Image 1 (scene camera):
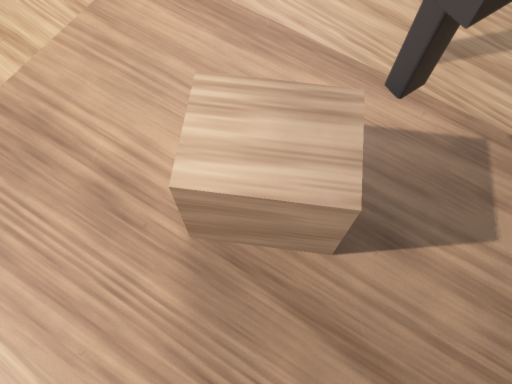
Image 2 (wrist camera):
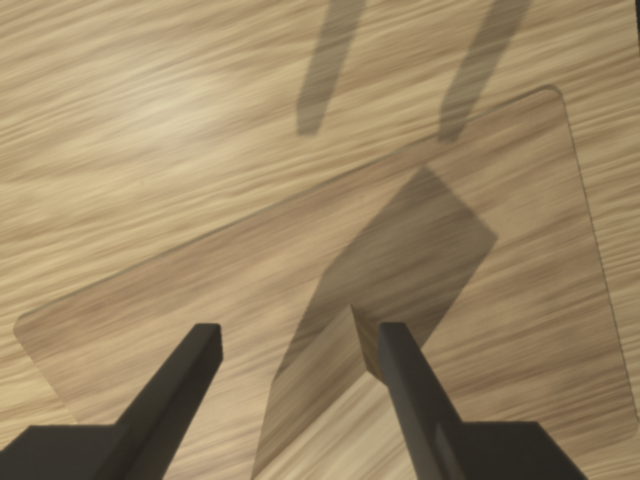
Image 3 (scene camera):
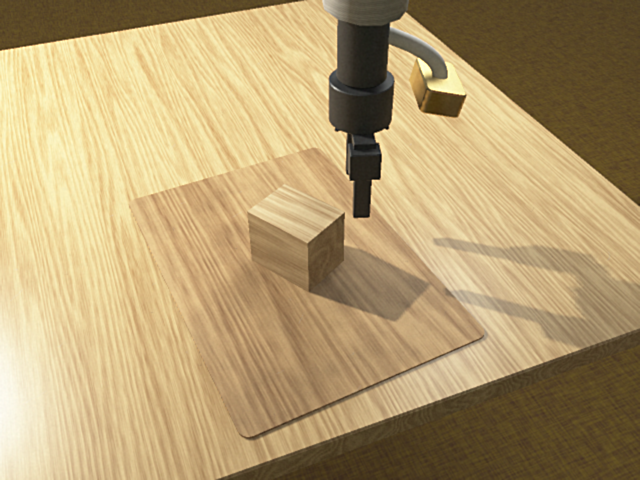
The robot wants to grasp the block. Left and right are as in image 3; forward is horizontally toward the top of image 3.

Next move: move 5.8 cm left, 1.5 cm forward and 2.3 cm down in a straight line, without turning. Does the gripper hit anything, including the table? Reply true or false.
true
